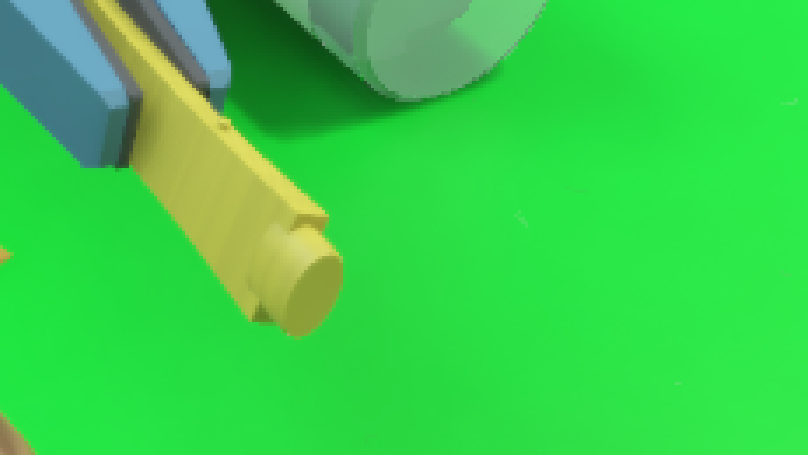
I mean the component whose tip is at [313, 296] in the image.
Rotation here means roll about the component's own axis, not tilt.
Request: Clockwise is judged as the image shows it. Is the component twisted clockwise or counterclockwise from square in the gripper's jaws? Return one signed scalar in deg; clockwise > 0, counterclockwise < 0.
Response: 19
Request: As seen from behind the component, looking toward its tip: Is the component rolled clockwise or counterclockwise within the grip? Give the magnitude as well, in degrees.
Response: 19° counterclockwise
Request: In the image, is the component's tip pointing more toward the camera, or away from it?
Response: toward
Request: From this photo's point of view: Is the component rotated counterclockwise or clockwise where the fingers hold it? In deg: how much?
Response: 19° clockwise
